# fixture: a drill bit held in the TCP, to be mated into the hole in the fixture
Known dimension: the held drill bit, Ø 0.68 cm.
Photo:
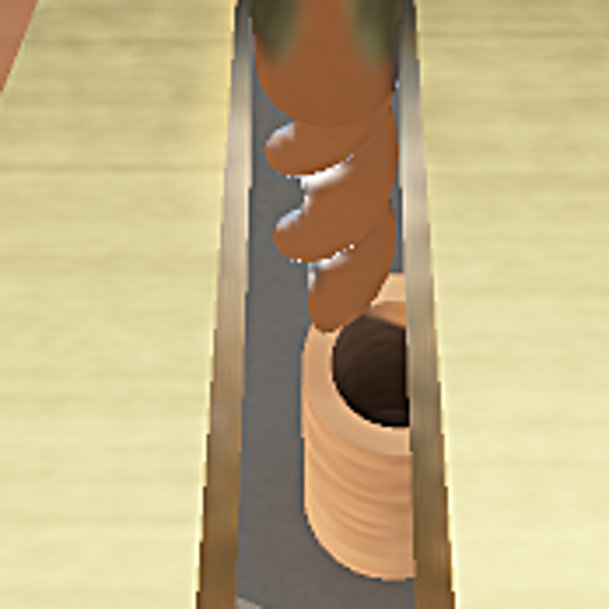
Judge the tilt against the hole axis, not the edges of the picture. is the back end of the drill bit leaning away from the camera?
no
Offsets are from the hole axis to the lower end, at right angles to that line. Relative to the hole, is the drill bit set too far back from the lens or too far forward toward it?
Too far forward toward the lens, 4.2 mm.
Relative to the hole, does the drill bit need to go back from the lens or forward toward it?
Back from the lens, 4.2 mm.
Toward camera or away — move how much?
4.2 mm away from the camera.
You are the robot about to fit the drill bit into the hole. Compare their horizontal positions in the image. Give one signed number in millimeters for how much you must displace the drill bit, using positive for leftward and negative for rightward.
-4.0 mm
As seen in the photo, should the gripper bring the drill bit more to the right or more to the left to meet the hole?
It should bring it more to the right.
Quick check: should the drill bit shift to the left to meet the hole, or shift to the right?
It should shift to the right.
